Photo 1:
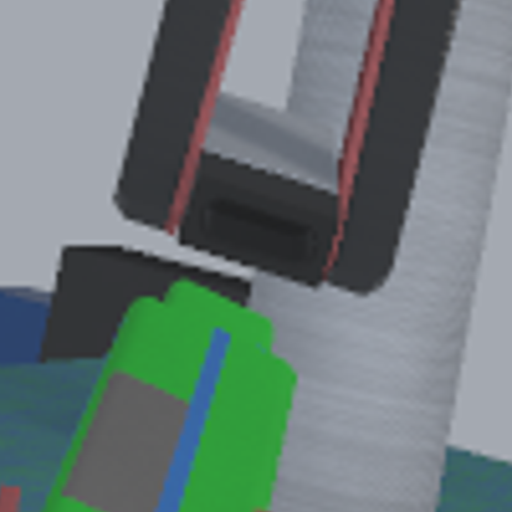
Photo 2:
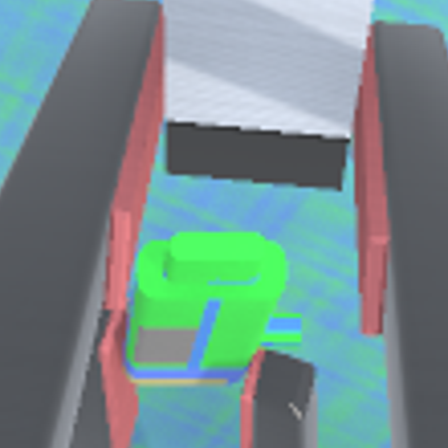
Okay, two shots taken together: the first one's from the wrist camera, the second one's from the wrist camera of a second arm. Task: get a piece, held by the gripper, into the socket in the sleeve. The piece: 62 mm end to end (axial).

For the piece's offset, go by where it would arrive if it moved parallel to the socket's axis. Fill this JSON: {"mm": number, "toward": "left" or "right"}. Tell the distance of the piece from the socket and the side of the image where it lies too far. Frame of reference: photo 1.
{"mm": 3, "toward": "left"}
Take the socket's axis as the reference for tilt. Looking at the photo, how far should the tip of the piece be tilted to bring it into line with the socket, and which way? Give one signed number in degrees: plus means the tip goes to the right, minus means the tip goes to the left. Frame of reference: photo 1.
-5°
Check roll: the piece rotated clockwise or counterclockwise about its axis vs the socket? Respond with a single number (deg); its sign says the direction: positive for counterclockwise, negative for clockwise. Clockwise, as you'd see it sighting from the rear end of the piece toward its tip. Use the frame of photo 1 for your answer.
-6
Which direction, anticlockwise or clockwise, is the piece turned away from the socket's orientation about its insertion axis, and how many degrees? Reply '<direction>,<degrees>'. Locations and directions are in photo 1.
clockwise,6
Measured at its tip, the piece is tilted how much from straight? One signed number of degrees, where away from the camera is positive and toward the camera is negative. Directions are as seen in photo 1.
-5°
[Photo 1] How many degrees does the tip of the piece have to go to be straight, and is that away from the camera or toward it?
5°, away from the camera
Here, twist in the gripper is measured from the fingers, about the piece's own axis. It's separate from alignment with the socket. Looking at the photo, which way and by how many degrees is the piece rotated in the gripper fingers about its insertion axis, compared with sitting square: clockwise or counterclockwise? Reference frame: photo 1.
clockwise, 18°
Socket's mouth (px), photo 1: (258, 232)
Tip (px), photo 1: (221, 310)
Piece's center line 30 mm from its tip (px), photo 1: (175, 457)
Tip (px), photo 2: (218, 246)
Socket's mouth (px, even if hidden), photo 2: (256, 139)
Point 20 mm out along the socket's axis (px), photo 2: (250, 218)
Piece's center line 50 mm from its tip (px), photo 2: (190, 341)
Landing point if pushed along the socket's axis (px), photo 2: (224, 134)
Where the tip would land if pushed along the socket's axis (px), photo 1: (230, 225)
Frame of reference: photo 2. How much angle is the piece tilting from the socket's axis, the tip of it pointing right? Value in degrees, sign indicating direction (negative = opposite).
+4
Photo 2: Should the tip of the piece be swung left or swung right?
It should be swung left.
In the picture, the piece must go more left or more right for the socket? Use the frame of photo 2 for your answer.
More right
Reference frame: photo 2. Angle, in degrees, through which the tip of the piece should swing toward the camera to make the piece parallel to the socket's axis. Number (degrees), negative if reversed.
-7
